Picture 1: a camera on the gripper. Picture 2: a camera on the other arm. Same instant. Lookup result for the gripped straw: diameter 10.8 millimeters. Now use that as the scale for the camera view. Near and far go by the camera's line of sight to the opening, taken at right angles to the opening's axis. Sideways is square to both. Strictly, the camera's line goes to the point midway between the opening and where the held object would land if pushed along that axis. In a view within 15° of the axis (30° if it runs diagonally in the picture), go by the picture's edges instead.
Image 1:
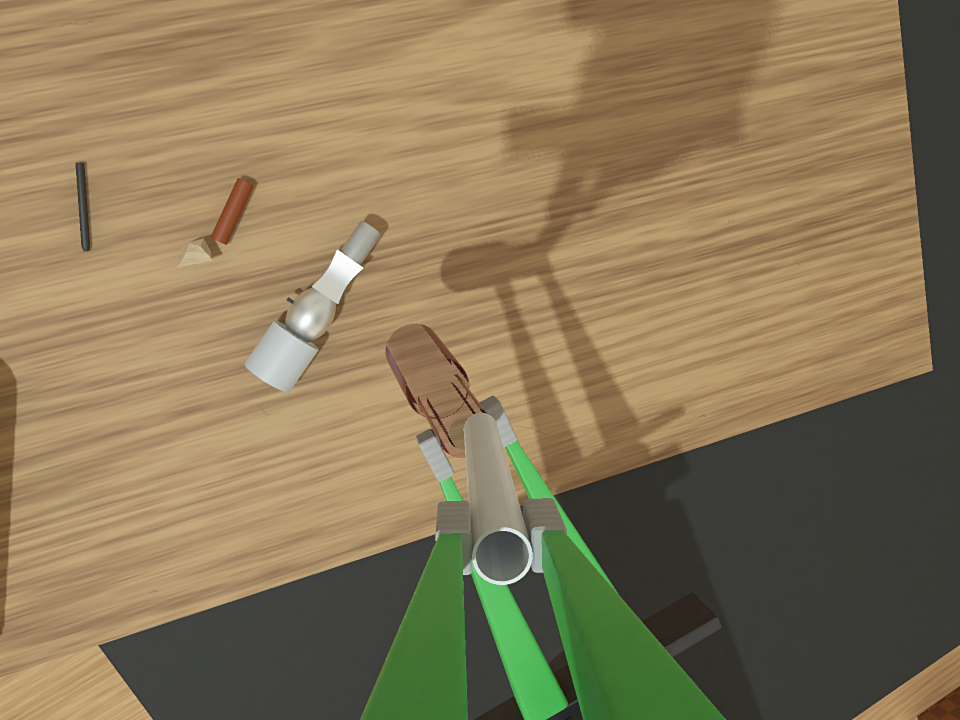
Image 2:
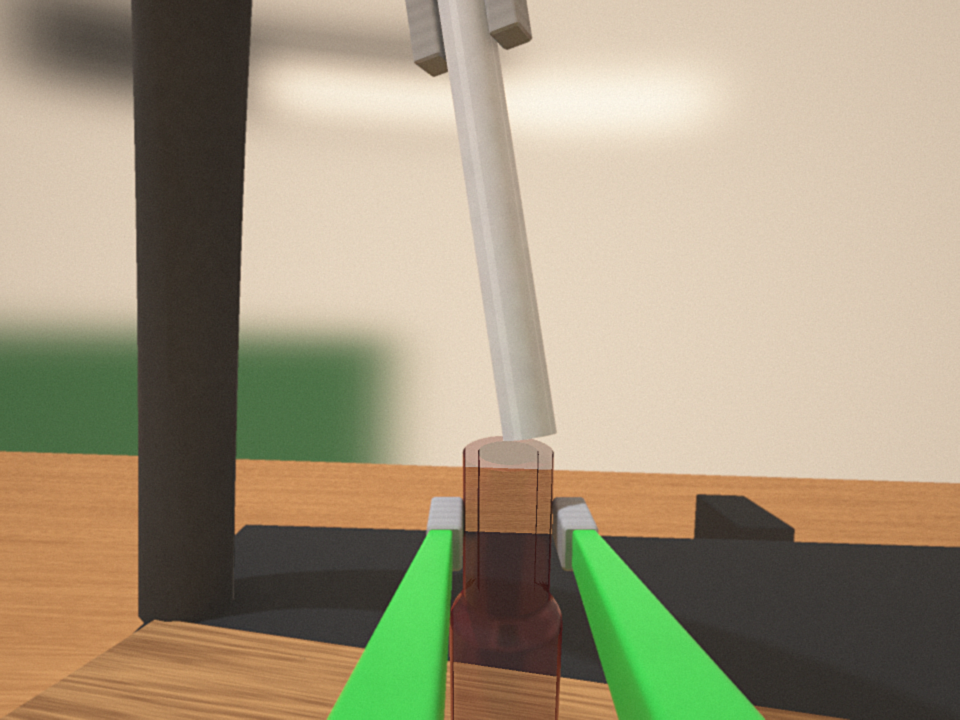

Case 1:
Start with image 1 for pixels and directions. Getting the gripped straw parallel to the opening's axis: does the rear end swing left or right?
Right
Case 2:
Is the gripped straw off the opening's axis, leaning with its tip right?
Yes
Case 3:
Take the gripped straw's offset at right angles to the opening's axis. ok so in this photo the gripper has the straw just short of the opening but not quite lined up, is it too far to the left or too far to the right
too far to the right
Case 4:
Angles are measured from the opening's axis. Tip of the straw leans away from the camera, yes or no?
Yes
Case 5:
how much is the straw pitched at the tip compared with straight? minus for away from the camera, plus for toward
-18.5°
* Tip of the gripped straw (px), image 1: [480, 429]
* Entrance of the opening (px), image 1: [466, 432]
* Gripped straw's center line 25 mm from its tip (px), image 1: [484, 450]
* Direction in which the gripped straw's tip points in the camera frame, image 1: [-0.03, -0.14, 0.99]
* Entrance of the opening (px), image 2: [508, 452]
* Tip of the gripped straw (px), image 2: [530, 436]
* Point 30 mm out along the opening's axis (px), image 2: [510, 303]
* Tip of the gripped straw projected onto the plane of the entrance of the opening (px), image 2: [529, 451]
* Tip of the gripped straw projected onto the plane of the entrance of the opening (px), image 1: [477, 425]
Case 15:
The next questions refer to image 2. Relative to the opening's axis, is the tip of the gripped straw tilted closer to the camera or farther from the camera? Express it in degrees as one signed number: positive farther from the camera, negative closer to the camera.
-17.0
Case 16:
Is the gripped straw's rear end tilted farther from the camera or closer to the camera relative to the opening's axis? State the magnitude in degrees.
17.0° farther
